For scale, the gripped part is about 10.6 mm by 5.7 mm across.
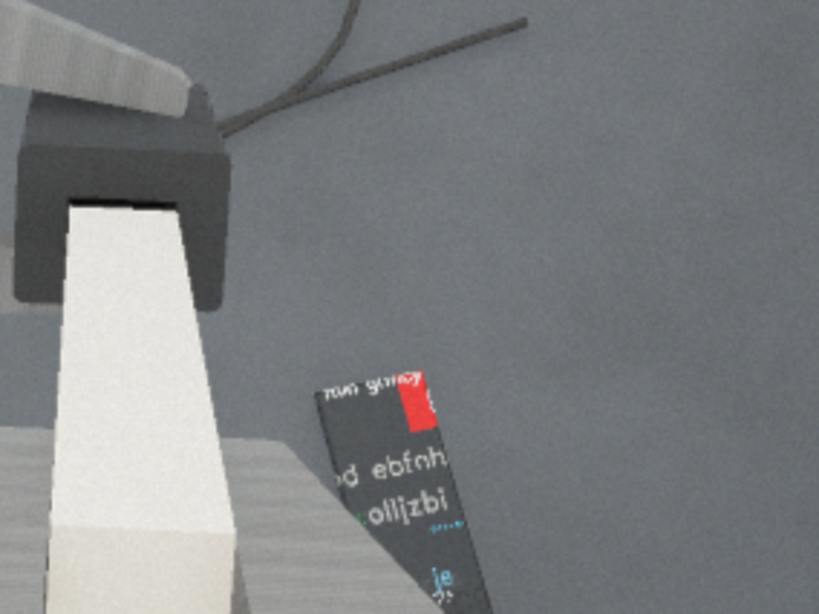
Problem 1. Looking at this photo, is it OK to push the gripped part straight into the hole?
Yes. It's lined up and straight, so guide it straight in.
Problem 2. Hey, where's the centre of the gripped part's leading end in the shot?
[121, 236]
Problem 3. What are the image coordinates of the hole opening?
[121, 228]
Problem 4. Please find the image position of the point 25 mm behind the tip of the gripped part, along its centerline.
[125, 313]
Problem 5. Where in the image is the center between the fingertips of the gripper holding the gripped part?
[133, 457]
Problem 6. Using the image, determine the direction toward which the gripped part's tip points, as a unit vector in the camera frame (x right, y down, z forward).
[0.02, -0.19, 0.98]
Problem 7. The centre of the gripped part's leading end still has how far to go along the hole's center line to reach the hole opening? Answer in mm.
Hard to tell when looking along the axis: about 0 to 18 mm. A side view would help.
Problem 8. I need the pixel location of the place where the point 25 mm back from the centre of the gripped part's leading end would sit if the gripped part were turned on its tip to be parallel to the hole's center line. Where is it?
[125, 312]
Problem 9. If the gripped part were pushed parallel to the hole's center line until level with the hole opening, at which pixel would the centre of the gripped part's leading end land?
[121, 229]
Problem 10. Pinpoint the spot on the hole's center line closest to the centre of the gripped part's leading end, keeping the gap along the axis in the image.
[121, 236]
